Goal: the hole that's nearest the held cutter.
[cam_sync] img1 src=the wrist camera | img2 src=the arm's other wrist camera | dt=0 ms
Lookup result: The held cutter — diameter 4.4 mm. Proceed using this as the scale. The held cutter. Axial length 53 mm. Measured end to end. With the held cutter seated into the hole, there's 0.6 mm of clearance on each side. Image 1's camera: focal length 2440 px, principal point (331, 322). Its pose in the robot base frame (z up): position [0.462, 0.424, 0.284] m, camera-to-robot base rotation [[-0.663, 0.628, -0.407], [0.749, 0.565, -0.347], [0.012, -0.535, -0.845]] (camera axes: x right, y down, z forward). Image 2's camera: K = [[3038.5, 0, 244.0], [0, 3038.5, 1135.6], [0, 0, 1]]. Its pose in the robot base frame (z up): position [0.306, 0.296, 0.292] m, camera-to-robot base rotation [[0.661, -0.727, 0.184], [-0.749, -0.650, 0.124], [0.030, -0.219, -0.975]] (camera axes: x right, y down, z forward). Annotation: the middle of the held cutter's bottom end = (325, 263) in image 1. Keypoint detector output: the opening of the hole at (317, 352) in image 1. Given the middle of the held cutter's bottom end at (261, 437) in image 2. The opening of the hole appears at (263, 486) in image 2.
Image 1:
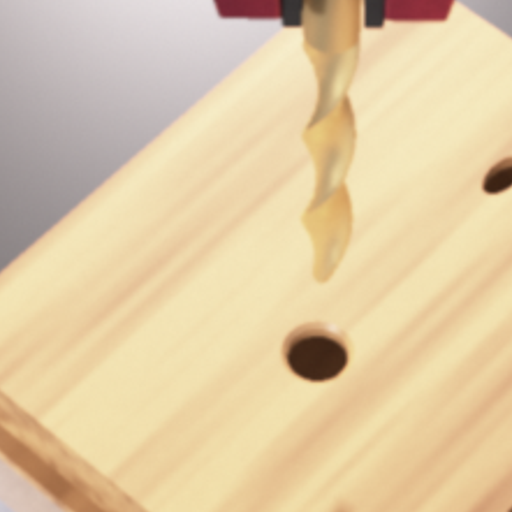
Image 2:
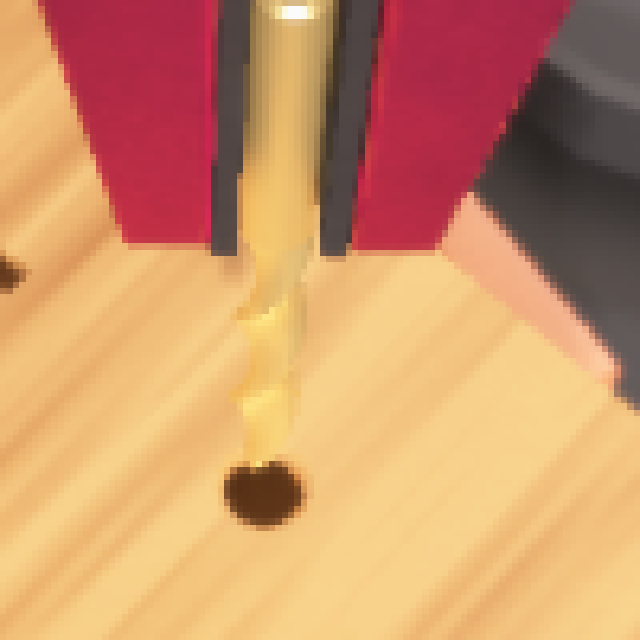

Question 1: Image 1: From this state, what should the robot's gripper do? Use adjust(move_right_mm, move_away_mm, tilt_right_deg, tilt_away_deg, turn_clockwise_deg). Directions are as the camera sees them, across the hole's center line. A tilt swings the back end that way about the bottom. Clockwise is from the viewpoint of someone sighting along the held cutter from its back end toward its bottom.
adjust(-0.5, -1.9, 0, -2, 0)
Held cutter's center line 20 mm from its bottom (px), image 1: (329, 113)
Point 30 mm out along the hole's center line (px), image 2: (281, 266)
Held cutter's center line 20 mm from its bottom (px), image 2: (271, 294)
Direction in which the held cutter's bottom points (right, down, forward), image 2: [-0.02, 0.19, 0.98]
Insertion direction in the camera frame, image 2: [-0.03, 0.22, 0.98]
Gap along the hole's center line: 11.4 mm
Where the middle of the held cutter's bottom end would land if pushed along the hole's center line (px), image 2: (255, 511)
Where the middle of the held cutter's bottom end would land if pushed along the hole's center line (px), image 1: (323, 334)
